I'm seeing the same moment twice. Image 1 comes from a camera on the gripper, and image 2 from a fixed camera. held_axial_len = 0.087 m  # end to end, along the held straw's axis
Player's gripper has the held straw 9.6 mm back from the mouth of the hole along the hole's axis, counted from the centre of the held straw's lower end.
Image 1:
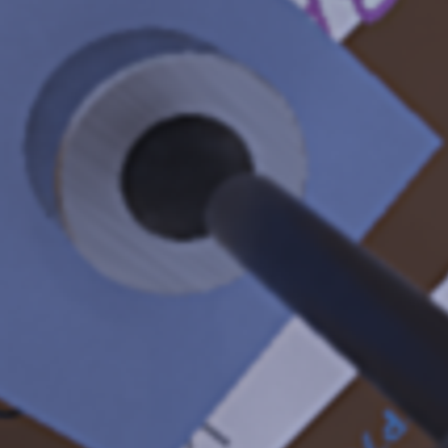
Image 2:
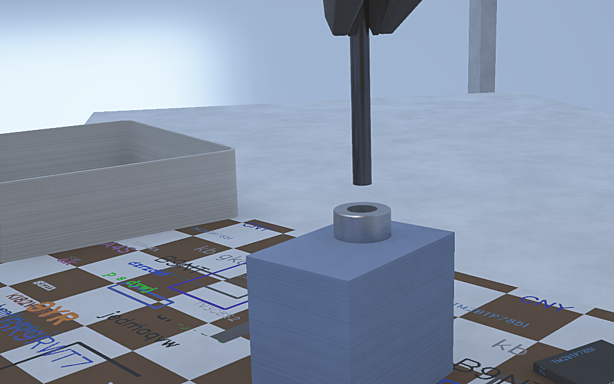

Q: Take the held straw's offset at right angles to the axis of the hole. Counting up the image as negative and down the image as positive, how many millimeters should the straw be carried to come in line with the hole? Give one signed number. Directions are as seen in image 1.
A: -0.7 mm
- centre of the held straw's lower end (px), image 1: (248, 214)
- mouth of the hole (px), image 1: (189, 178)
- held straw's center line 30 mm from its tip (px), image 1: (402, 341)
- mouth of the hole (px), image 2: (362, 208)
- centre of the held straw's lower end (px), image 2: (362, 183)
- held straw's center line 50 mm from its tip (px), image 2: (359, 54)
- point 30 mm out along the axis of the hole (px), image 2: (360, 133)
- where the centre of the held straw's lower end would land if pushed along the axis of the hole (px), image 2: (362, 207)
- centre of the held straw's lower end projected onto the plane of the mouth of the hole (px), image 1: (209, 181)

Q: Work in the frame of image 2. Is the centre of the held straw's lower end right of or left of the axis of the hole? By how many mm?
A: right, 0.2 mm
